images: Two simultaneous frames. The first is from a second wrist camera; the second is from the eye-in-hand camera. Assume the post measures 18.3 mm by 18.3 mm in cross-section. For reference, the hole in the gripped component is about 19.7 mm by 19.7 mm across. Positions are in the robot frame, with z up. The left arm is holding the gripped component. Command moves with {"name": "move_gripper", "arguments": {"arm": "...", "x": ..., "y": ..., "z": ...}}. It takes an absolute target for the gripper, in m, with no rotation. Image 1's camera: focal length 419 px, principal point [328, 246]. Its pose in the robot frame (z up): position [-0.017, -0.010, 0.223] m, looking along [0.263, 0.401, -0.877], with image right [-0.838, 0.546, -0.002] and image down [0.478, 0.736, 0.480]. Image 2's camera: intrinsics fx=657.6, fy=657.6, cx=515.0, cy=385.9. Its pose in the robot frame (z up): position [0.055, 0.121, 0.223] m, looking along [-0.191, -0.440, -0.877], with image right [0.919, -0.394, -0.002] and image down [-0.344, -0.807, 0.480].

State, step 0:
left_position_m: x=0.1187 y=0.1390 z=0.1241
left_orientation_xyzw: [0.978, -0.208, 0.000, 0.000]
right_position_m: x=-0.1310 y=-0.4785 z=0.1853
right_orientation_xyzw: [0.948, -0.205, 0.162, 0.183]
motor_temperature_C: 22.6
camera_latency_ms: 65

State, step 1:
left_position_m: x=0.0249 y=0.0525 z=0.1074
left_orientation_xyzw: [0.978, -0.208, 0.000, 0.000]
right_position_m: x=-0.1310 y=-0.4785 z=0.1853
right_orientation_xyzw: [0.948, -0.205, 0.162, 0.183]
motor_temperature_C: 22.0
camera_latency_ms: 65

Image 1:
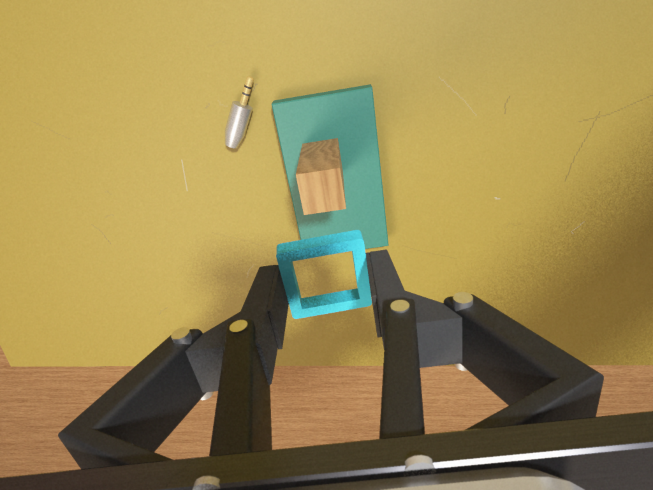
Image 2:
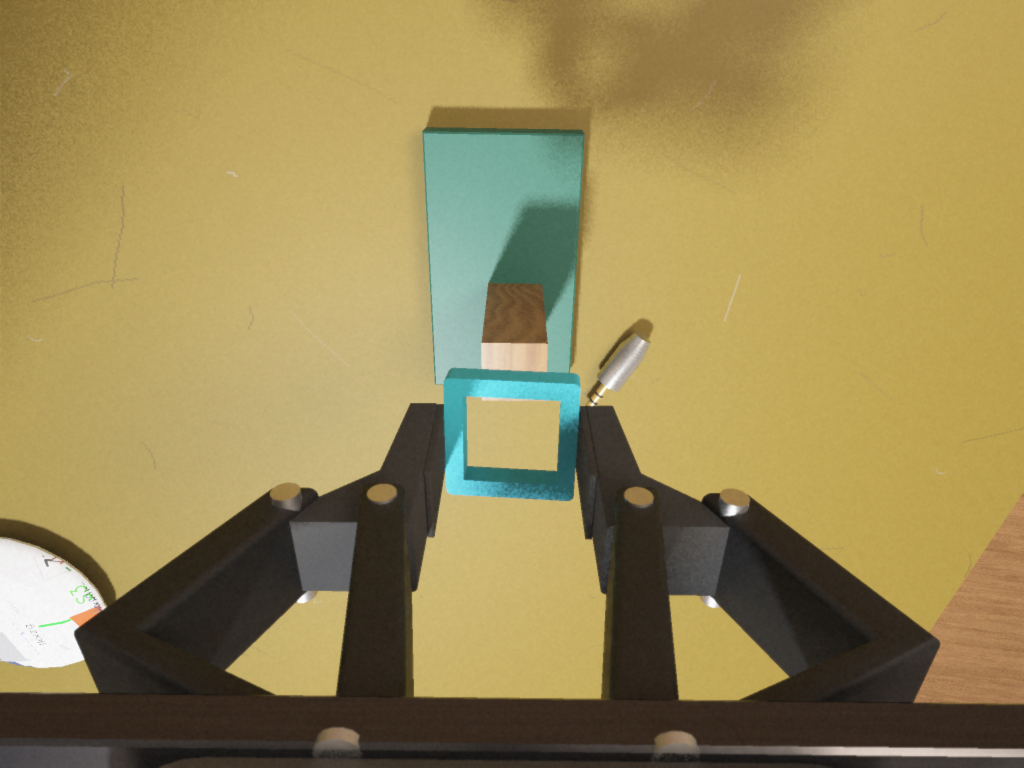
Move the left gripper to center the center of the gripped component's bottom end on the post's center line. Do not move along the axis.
{"name": "move_gripper", "arguments": {"arm": "left", "x": 0.0210, "y": 0.0430, "z": 0.1074}}
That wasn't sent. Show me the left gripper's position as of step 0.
x=0.1187 y=0.1390 z=0.1241
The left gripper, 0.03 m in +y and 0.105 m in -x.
{"name": "move_gripper", "arguments": {"arm": "left", "x": -0.0801, "y": 0.0825, "z": 0.1074}}
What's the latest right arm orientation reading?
[0.948, -0.205, 0.162, 0.183]
